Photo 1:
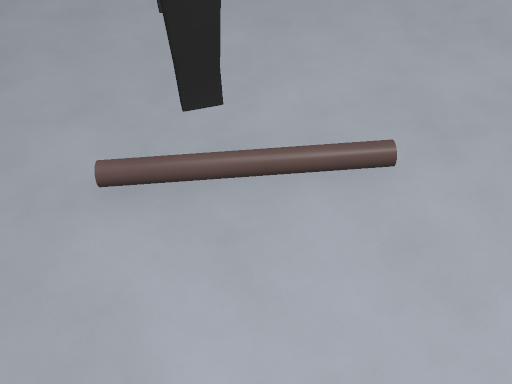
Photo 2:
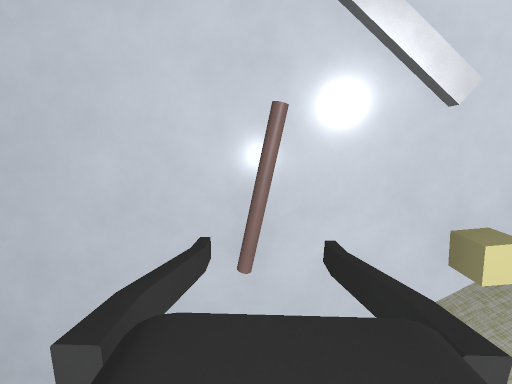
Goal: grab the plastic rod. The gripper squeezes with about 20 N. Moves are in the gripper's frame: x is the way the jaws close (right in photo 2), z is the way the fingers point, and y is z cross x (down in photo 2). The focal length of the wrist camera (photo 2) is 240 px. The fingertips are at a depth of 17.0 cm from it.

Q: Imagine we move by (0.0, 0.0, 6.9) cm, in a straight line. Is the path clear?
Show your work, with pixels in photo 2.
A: Path of the gripper's tip: (267, 249) to (264, 219)
Height above the table: 9.1 cm to 2.2 cm
Nothing is in the way.
Answer: Yes
